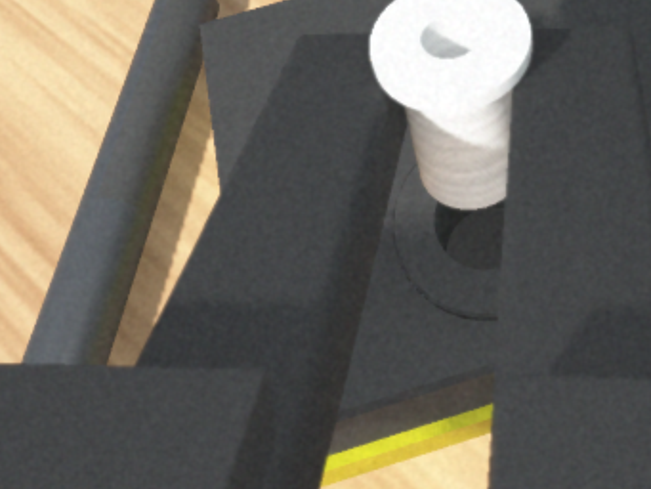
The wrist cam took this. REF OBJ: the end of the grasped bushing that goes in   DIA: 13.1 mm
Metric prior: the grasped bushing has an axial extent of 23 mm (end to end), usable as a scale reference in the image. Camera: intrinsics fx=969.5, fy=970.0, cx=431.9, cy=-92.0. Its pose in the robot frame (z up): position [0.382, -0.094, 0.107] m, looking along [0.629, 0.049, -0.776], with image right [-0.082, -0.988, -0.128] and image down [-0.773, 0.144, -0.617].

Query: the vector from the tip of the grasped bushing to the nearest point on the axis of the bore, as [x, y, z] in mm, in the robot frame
[-2.2, -0.3, 0.0]
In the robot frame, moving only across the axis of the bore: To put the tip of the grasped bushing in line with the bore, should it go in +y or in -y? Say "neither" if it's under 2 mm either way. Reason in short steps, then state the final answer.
Move right ≈ 0.1 mm, along [0.11, -0.99, 0.00]
Move away from the camera ≈ -2.3 mm, along [0.99, 0.11, 0.00]
y: 0.1 × -0.99 + -2.3 × 0.11 = -0.4 mm
=> neither
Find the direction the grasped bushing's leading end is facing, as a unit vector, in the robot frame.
[-0.20, 0.01, -0.98]
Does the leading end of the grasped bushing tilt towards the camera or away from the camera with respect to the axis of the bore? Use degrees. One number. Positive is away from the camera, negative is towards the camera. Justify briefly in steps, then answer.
If it were straight, the grasped bushing would be seen about 24° from end-on
It's seen about 35° from end-on
Its tail end leans 35 - 24 = 11° away from the camera, so its leading end points towards the camera
=> -11
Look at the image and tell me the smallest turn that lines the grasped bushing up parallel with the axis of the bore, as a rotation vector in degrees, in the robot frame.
[-1, -11, 0]
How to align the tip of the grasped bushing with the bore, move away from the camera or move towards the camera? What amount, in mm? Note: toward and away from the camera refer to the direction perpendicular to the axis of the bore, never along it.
2.3 mm towards
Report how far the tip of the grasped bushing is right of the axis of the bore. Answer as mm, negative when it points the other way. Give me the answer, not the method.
-0.1
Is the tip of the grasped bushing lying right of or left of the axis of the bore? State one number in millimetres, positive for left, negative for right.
0.1
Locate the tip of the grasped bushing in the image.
[471, 163]
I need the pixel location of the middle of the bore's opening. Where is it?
[484, 217]
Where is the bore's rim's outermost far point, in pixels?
[473, 170]
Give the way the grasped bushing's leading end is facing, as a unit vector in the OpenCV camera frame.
[0.13, 0.76, 0.64]
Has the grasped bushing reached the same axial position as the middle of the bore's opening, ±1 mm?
No
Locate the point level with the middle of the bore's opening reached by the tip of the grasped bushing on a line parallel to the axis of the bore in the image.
[480, 202]
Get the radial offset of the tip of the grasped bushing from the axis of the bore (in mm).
2.3
